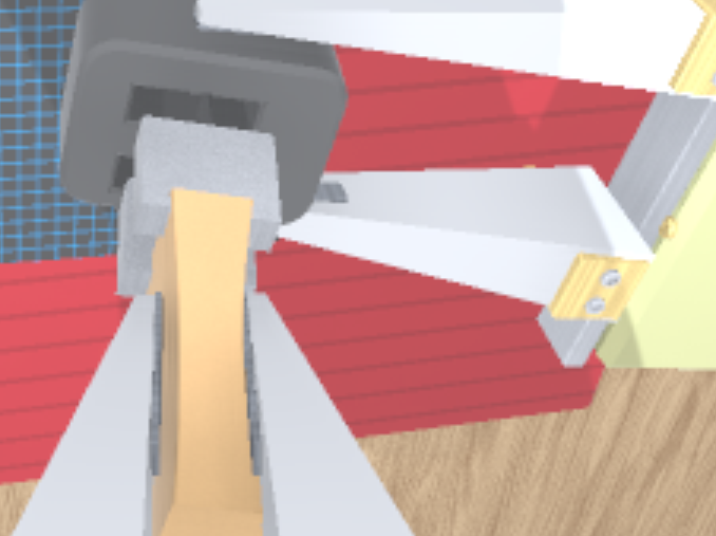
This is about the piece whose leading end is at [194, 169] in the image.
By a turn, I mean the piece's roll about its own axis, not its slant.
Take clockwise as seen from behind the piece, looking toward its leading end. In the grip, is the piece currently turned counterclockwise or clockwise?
Clockwise
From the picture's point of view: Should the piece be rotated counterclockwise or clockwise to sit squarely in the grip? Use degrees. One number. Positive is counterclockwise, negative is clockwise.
+12.5
